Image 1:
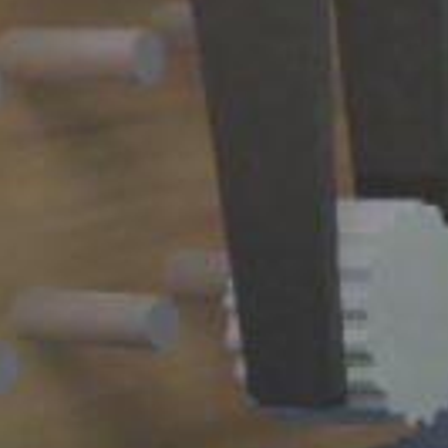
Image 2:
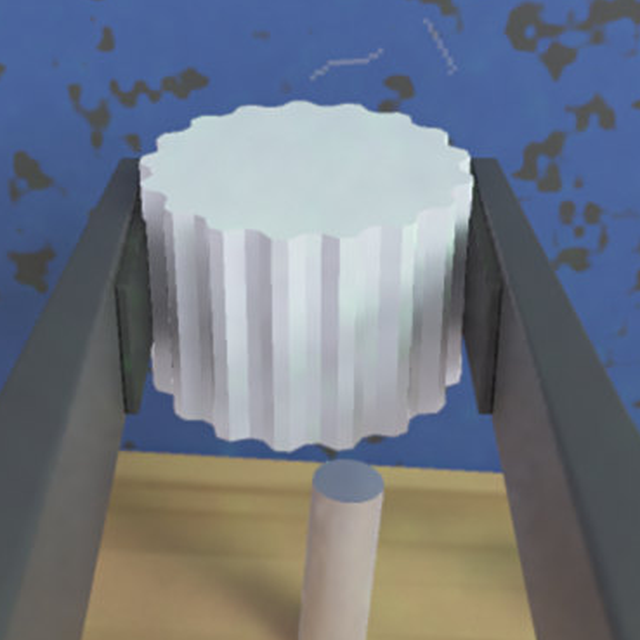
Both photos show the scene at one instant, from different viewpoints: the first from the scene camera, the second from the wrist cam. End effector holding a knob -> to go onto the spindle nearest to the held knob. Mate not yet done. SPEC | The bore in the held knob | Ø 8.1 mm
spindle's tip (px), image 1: [163, 323]
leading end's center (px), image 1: [281, 310]
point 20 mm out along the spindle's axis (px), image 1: [280, 331]
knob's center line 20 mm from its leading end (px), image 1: [407, 313]
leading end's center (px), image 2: [306, 358]
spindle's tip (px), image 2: [348, 480]
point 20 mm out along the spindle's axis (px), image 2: [364, 322]
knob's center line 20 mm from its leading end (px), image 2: [305, 181]
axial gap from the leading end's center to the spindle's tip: 1.64 cm
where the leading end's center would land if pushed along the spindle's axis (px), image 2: [295, 488]
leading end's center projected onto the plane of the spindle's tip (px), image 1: [186, 304]
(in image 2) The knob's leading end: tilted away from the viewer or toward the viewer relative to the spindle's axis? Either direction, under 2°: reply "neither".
neither
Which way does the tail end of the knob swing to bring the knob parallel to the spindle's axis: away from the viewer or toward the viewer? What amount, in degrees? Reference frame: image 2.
away, 1.6°
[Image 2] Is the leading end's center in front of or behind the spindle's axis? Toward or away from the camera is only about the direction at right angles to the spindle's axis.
in front
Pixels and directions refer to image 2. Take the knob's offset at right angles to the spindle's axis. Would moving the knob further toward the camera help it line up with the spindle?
No
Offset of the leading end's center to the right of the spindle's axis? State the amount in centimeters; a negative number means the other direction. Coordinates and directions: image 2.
-0.57
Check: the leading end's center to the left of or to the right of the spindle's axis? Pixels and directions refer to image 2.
left
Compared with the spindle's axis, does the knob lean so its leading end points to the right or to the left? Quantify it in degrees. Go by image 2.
right, 4.0°
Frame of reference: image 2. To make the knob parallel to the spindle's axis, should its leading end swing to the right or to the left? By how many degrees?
left, 4.0°
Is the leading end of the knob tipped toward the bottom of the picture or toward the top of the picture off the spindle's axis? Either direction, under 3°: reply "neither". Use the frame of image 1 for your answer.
neither
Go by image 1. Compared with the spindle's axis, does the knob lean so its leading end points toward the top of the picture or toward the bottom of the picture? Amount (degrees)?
down, 2.1°
